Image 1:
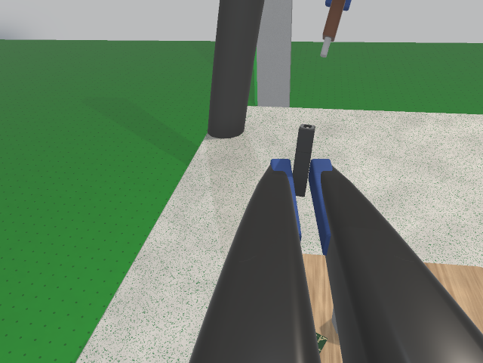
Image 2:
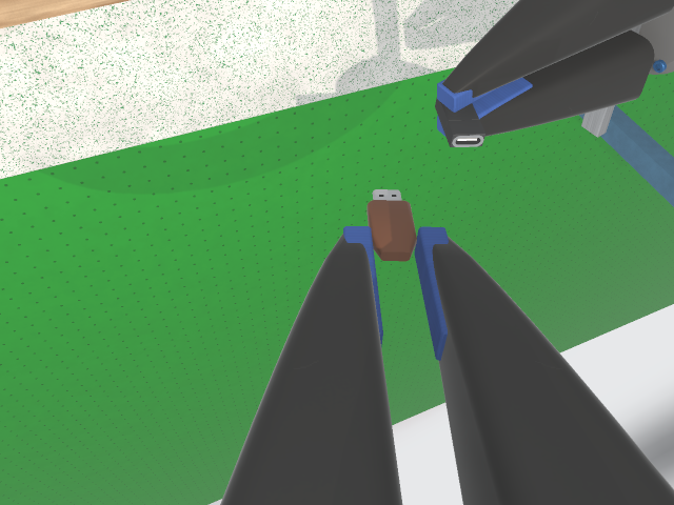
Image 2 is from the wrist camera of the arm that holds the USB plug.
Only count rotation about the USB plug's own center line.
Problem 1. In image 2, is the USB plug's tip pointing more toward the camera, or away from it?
away
